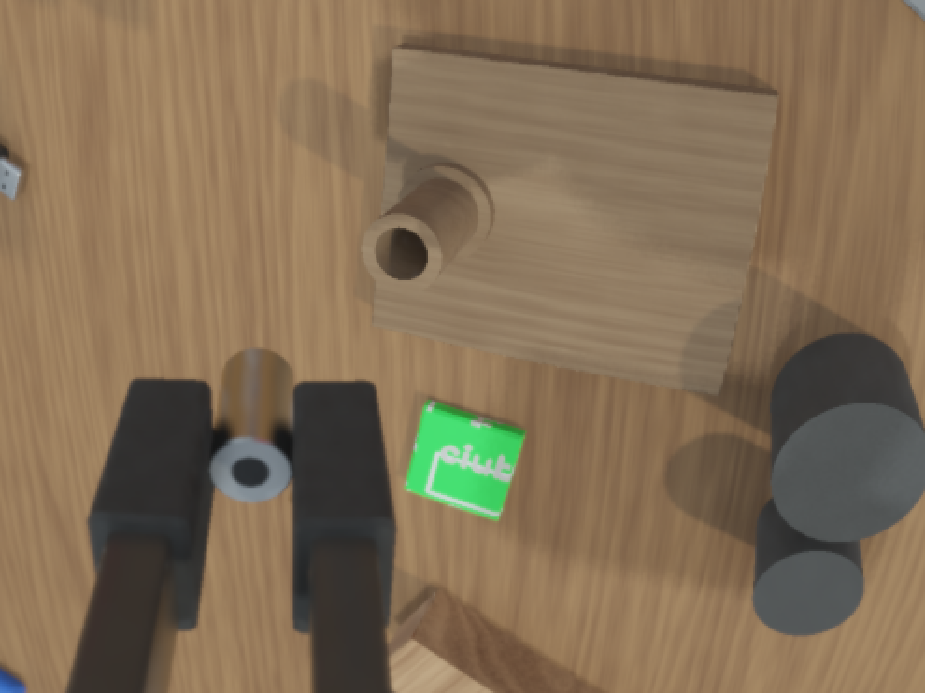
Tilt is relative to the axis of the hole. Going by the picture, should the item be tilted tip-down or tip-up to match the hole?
tip-down

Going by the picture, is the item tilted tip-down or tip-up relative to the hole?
tip-up

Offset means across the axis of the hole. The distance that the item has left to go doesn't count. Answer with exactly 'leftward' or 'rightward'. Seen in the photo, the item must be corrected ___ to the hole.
rightward

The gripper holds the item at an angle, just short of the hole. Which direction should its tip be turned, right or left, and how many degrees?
Right, 26 degrees

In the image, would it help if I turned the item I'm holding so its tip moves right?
Yes
